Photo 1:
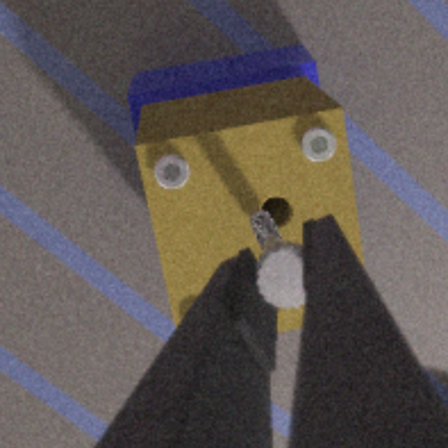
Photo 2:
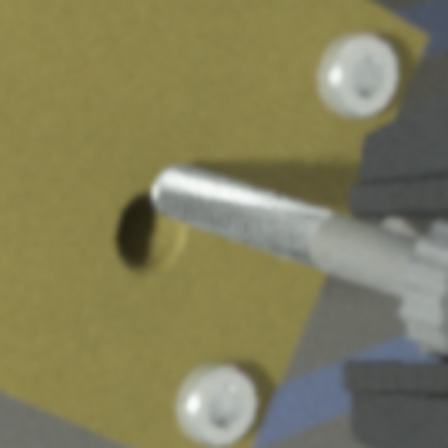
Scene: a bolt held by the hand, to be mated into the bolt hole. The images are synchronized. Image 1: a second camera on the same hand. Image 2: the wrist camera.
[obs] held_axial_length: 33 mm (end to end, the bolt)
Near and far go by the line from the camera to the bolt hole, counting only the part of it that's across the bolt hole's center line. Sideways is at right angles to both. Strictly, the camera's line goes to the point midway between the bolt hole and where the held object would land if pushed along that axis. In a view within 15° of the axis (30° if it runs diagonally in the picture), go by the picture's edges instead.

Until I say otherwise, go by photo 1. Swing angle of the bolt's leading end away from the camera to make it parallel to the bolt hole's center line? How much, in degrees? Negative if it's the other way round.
-0.9
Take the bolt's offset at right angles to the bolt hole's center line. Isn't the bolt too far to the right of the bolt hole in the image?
No
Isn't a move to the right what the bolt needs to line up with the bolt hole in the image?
Yes
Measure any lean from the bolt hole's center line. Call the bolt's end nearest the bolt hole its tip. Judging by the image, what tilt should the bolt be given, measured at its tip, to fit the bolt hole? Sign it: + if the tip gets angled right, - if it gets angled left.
2.1°
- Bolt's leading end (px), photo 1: (260, 220)
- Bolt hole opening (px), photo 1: (276, 211)
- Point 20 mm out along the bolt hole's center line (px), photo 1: (290, 245)
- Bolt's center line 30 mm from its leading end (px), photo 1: (285, 271)
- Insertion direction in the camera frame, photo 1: [-0.12, -0.32, 0.94]
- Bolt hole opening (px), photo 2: (151, 232)
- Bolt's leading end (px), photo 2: (174, 190)
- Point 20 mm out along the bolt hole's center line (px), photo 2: (327, 283)
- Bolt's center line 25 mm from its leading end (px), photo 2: (406, 266)
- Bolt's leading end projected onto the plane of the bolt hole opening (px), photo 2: (163, 187)
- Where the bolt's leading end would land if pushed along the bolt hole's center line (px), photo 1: (259, 218)
